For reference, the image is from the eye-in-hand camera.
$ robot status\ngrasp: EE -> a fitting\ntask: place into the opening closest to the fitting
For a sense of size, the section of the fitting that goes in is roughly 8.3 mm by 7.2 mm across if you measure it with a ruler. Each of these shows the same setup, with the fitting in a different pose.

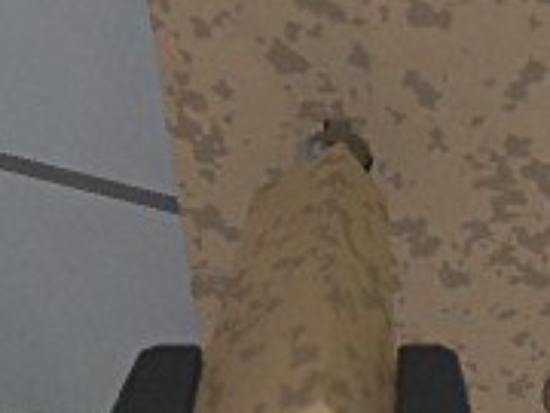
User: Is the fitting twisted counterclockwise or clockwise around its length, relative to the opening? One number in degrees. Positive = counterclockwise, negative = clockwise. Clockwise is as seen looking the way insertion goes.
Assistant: 32

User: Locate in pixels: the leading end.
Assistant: (325, 157)

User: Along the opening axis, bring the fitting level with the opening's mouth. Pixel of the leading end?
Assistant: (326, 155)

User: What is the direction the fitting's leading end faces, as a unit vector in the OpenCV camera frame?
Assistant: [0.01, -0.65, 0.76]

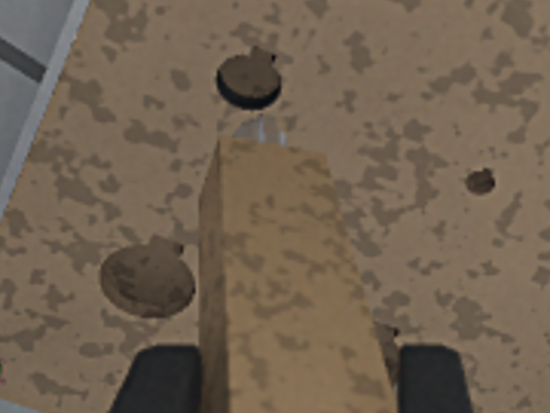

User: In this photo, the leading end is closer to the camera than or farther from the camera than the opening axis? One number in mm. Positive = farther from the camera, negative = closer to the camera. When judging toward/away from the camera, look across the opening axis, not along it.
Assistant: 0.1

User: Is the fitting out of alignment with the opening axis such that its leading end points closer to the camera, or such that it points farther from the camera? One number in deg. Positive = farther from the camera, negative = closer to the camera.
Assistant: -3

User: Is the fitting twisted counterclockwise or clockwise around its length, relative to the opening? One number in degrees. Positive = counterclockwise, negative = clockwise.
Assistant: 7

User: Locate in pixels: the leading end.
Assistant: (256, 136)

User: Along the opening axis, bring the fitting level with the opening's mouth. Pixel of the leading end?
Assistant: (265, 87)

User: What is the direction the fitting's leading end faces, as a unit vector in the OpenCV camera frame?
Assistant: [-0.16, -0.71, 0.68]

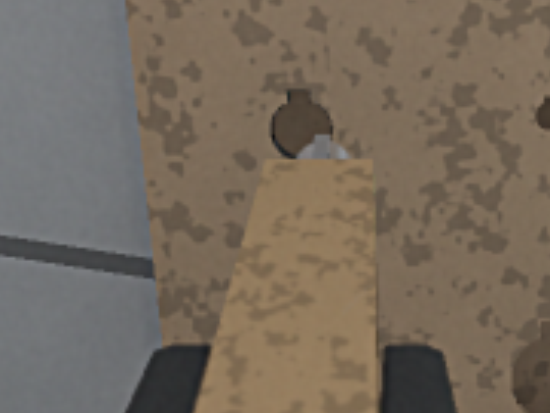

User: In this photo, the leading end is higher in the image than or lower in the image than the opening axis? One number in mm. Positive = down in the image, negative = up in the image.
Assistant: 1.2

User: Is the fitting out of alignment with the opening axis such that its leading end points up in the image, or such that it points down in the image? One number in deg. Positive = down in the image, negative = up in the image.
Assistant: -26

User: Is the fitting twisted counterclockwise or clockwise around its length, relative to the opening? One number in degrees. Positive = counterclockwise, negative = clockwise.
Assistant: -2

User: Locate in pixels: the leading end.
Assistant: (325, 157)

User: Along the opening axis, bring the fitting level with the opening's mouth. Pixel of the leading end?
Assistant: (331, 138)

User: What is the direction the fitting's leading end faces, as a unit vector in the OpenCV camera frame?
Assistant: [0.01, -0.65, 0.76]

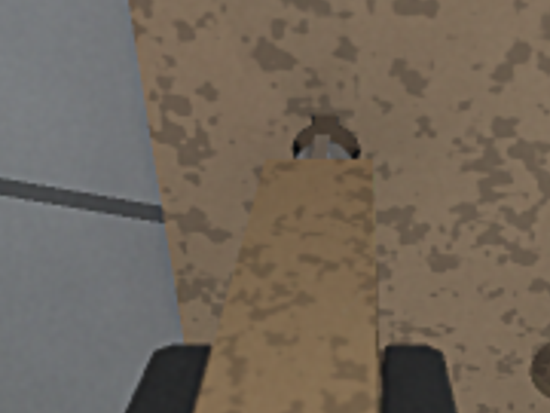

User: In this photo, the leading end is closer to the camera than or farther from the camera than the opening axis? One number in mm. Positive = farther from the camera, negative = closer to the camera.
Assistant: 0.0

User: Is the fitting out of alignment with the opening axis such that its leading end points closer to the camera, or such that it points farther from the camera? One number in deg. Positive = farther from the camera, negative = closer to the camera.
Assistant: 0

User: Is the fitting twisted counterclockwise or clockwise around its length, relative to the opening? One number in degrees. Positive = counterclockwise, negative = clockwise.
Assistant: 0

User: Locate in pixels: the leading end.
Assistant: (325, 157)

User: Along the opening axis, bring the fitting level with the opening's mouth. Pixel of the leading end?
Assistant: (326, 150)

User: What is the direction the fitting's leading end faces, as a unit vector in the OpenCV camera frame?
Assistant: [0.01, -0.65, 0.76]
